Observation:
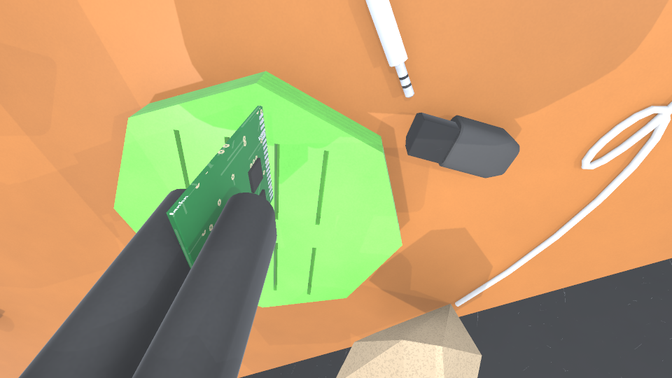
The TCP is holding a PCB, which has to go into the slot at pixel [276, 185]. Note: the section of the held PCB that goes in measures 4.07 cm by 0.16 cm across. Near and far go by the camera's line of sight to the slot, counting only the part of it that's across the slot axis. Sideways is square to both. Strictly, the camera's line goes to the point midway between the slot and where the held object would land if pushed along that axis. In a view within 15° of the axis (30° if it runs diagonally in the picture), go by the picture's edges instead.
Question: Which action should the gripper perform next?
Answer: Swing the PCB's rear end 5 degrees to the right and 4 degrees nearer to the camera, pivoting on its leading end. Turn it 5 degrees clockwise, as seen from its rear end. Move the PCB 7.9 mm to the right and 17.6 mm further from the camera. Then slide it straight in.
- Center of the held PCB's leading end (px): (266, 156)
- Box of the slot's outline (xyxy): [273, 143, 279, 219]
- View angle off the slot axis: 39 degrees
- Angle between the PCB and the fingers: 7 degrees
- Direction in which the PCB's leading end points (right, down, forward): [0.15, -0.62, 0.77]
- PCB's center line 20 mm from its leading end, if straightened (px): (252, 187)
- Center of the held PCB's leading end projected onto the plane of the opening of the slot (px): (271, 146)
